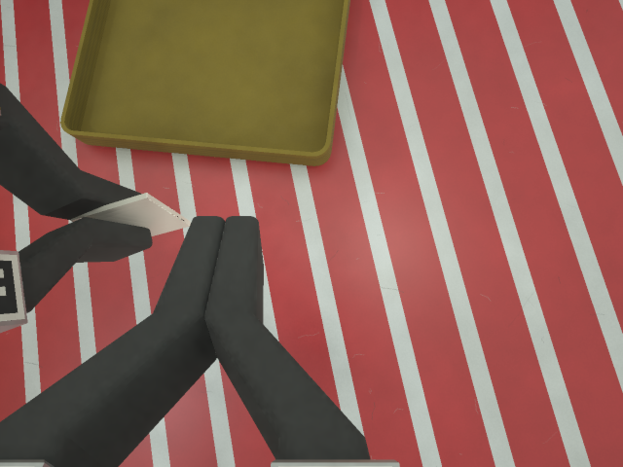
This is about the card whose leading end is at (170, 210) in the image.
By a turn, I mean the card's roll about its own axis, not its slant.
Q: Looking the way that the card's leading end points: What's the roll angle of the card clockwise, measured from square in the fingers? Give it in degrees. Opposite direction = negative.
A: -15

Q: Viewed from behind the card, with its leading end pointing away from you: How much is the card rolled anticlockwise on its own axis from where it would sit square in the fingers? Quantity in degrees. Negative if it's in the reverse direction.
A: 15
